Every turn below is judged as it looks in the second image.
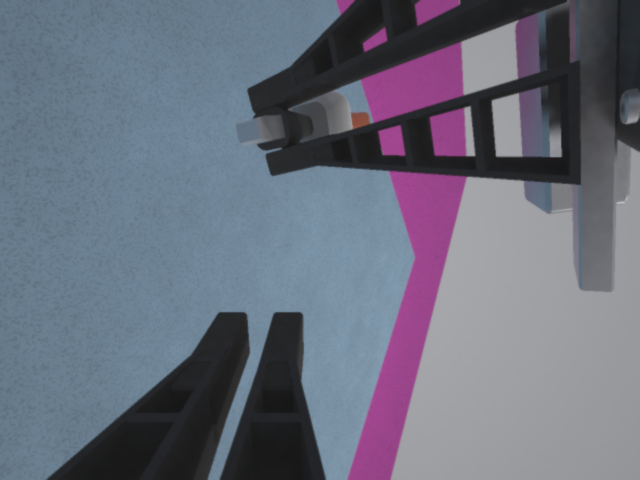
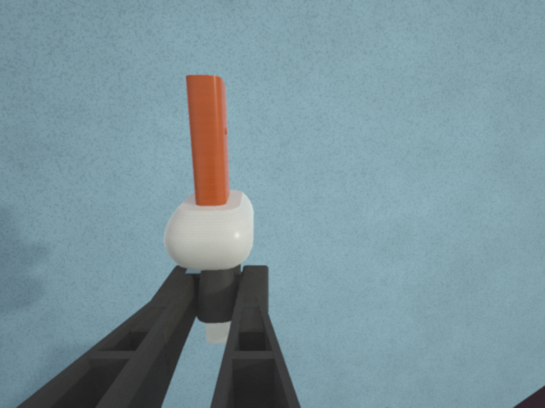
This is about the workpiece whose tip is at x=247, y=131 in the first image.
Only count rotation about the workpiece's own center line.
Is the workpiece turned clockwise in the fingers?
No

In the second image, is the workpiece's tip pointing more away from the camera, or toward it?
Away

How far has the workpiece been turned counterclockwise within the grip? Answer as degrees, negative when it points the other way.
4.0
